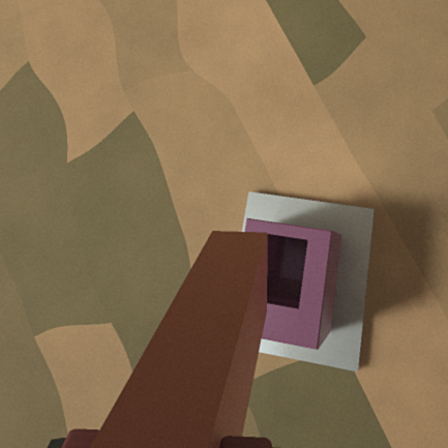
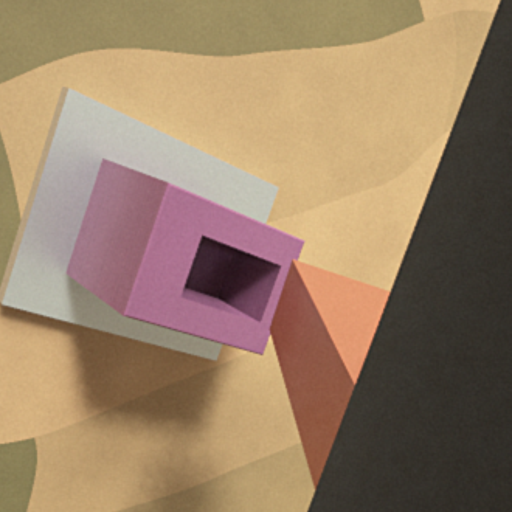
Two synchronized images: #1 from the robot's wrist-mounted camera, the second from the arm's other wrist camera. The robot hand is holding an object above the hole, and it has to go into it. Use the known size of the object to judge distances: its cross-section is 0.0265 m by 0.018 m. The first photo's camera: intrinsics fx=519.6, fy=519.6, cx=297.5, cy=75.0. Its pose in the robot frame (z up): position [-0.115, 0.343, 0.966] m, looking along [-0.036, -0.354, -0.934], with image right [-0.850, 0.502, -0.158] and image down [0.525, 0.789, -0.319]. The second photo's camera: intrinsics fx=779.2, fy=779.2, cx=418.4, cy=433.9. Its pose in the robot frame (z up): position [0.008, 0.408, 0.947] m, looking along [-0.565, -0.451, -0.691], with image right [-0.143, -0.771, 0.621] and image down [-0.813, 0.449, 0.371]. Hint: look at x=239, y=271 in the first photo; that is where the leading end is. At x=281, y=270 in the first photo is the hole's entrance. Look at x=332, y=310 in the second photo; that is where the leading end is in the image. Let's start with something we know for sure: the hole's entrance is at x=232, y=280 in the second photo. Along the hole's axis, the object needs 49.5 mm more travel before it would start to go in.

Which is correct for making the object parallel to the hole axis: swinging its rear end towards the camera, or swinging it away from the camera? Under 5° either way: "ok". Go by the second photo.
away
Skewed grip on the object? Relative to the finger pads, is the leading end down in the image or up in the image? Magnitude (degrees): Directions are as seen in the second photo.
0.0°
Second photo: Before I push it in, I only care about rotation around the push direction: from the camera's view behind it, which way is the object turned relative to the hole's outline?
Counterclockwise
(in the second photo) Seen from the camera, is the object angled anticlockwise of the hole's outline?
Yes
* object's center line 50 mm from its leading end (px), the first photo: x=205, y=368
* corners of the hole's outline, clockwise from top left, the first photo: x=265, y=233, x=308, y=239, x=298, y=309, x=255, y=301
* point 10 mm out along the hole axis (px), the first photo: x=277, y=271
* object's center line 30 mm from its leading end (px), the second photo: x=355, y=351
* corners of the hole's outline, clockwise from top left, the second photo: x=202, y=234, x=281, y=265, x=260, y=322, x=180, y=297
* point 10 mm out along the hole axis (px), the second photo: x=248, y=289
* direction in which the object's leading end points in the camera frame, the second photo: [-0.25, -0.42, 0.87]
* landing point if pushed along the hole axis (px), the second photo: x=239, y=266
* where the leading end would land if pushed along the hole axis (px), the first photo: x=271, y=267
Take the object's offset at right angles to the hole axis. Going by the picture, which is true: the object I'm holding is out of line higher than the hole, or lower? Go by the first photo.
higher
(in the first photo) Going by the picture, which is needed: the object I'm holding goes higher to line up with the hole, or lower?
lower
